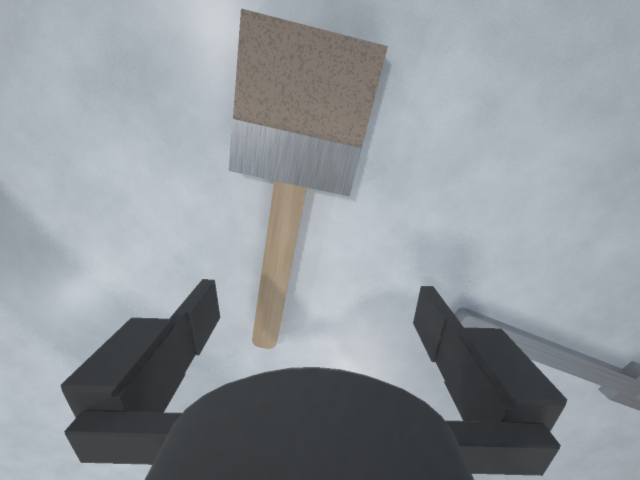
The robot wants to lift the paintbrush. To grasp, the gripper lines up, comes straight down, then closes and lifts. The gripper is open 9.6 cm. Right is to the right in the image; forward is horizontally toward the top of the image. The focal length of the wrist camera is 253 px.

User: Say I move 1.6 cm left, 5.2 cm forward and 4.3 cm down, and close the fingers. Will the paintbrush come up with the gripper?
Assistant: Yes

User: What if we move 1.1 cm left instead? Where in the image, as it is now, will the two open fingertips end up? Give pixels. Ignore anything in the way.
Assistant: (195, 298) and (393, 304)
